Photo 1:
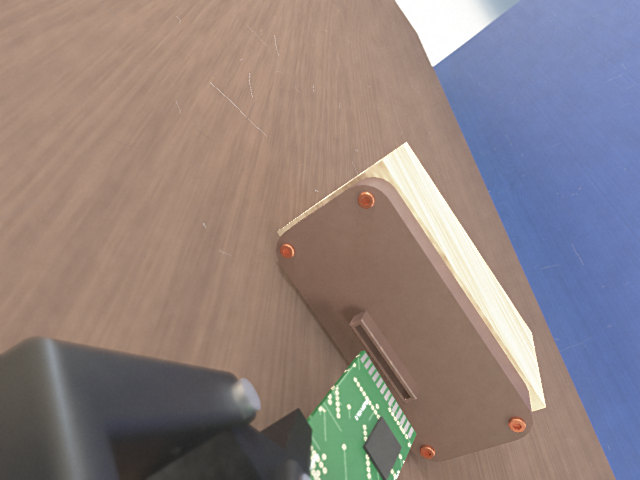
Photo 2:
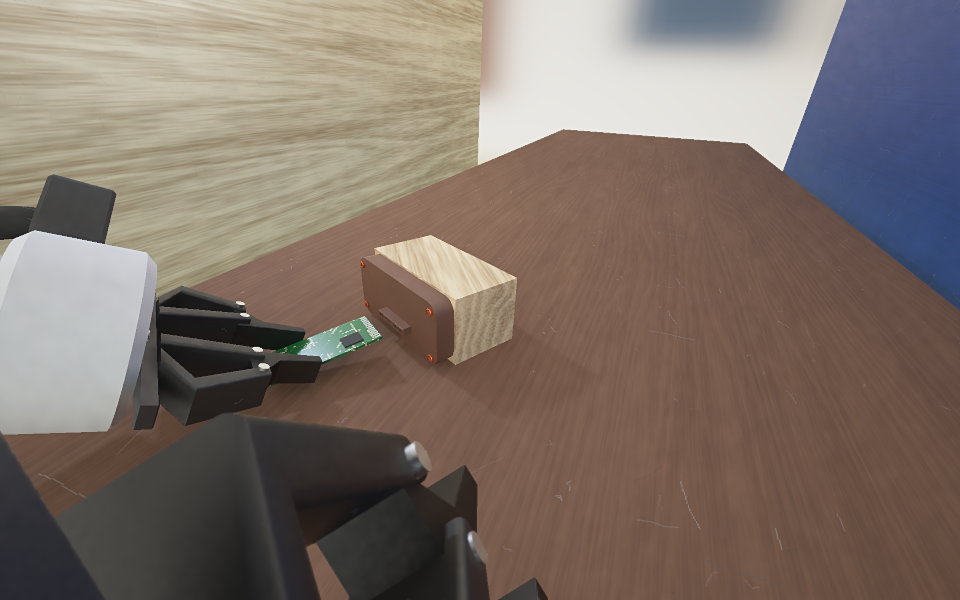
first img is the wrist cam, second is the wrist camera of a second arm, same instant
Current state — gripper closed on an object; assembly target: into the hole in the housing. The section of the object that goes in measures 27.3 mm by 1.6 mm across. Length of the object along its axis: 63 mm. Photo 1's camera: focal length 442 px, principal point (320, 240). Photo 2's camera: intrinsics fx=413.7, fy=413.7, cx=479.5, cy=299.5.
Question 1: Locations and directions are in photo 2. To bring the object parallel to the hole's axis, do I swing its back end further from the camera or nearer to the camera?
nearer

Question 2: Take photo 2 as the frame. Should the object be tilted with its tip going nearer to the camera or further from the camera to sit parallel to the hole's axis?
further

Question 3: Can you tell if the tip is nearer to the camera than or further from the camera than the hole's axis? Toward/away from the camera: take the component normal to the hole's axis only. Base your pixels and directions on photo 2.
nearer

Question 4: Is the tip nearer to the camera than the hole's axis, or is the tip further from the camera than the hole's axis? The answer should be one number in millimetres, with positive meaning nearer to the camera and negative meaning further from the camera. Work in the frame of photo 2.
4.1

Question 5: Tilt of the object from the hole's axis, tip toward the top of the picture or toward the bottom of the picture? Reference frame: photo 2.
up

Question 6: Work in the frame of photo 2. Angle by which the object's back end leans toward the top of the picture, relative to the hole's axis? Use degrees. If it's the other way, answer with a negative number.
-3.1
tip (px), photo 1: (388, 392)
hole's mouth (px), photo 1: (382, 362)
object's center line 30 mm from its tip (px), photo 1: (341, 471)
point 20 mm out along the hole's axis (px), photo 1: (367, 404)
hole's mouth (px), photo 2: (390, 322)
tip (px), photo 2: (373, 326)
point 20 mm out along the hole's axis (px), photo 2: (360, 332)
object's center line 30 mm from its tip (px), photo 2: (324, 346)
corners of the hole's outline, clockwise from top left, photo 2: (379, 312), (401, 330), (401, 333), (379, 314)
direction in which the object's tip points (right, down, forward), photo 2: [0.82, -0.36, 0.45]
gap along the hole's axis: 12.7 mm
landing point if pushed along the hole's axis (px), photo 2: (392, 320)
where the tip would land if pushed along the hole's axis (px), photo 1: (396, 366)

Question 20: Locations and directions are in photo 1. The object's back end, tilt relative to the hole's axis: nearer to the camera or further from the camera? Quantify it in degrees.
further, 2.1 degrees
